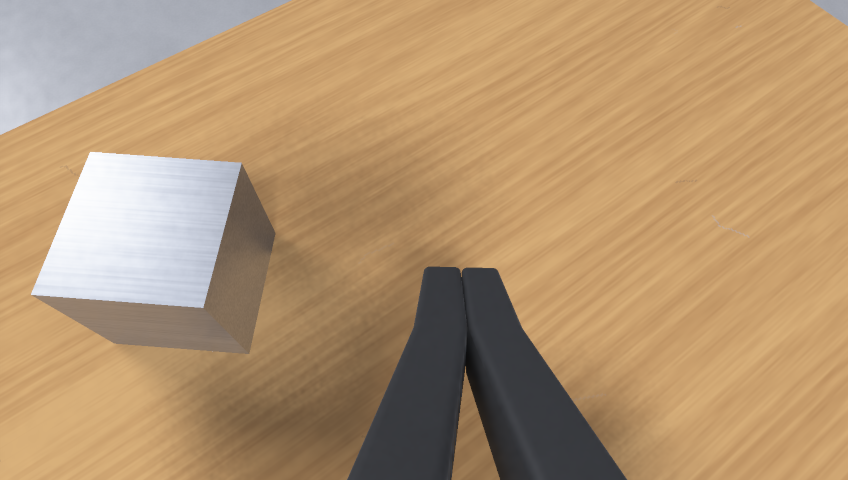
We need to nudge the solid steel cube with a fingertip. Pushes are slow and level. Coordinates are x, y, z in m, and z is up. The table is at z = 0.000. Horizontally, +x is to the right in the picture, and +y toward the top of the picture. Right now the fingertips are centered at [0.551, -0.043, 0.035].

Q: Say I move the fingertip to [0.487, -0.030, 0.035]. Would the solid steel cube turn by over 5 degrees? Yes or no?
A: No

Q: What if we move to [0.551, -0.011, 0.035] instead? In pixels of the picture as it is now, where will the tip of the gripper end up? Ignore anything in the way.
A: [456, 178]

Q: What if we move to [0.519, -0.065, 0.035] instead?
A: [318, 385]
